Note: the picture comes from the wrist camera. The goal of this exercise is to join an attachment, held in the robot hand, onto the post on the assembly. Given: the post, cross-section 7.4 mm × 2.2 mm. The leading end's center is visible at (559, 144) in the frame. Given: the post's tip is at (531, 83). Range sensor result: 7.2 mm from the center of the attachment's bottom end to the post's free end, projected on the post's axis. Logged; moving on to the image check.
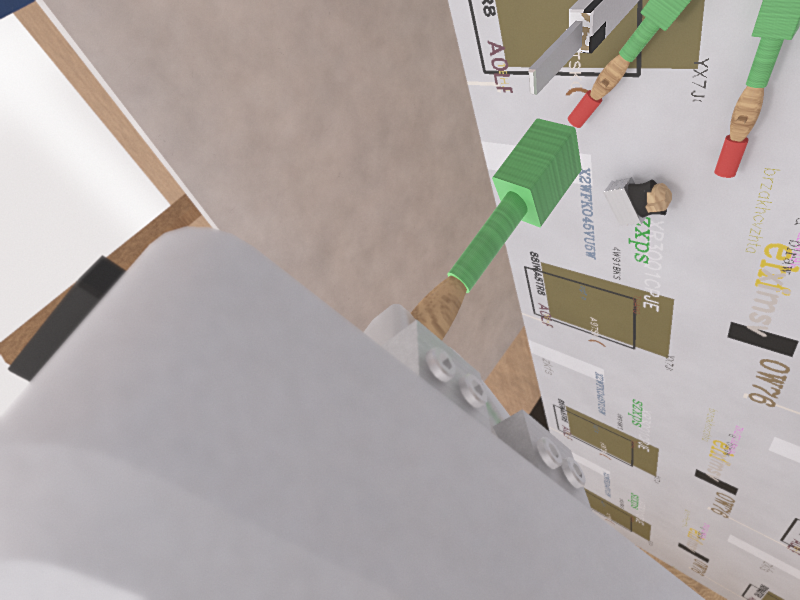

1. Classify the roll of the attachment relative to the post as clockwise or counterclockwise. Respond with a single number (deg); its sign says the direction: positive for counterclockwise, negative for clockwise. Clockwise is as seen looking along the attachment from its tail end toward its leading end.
1

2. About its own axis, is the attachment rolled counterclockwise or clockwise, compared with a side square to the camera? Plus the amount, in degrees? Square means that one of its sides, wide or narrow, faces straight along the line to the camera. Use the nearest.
counterclockwise, 31°

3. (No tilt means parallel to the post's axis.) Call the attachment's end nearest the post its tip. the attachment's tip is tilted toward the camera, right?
yes

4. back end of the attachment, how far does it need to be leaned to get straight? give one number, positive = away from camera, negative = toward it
-13°

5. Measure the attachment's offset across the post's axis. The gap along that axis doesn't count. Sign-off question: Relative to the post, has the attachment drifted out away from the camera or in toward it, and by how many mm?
Out away from the camera, 2.4 mm

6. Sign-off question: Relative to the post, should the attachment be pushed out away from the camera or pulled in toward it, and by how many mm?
In toward the camera, 2.4 mm

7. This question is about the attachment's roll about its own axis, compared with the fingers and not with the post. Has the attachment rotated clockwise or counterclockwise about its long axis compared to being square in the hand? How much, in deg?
clockwise, 30°

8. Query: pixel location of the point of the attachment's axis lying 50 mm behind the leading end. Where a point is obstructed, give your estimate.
(456, 286)

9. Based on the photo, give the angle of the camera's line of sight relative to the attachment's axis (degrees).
57°

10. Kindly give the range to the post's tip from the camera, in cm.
15.4 cm

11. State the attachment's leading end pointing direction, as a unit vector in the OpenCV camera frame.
[0.59, -0.79, 0.15]

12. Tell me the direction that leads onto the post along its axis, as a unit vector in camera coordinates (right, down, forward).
[0.61, -0.70, 0.38]

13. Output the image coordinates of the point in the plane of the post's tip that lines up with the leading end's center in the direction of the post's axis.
(572, 129)

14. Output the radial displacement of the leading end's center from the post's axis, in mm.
17.3 mm
